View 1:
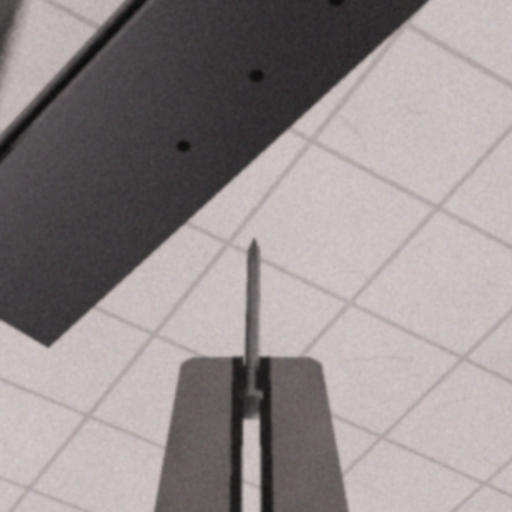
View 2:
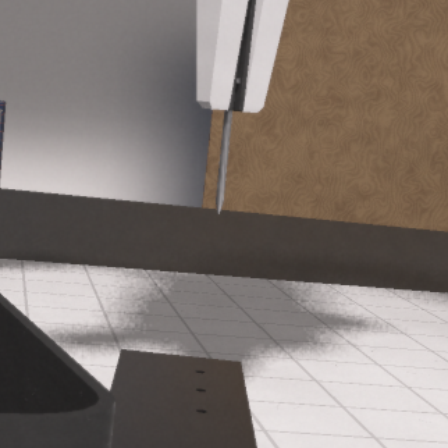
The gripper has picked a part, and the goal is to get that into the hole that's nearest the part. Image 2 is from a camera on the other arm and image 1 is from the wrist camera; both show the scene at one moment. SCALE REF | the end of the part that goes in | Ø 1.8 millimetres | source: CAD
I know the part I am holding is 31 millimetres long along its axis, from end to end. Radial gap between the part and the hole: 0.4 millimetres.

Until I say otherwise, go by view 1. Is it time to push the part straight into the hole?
Yes. It's lined up and straight, so guide it straight in.
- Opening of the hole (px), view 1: (256, 75)
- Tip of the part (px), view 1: (254, 238)
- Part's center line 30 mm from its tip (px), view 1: (250, 404)
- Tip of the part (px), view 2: (218, 214)
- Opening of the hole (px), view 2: (200, 390)
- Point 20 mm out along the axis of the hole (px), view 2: (210, 307)
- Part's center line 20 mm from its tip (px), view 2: (227, 125)
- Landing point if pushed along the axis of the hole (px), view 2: (198, 390)
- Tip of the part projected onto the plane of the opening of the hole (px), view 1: (254, 73)

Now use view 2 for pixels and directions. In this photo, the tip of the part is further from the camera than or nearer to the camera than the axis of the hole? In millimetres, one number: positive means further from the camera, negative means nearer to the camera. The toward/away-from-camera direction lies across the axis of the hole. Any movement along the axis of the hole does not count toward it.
0

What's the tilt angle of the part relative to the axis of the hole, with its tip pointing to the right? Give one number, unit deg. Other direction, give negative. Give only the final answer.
1

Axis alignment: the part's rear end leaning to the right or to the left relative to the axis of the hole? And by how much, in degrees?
Left, 1°
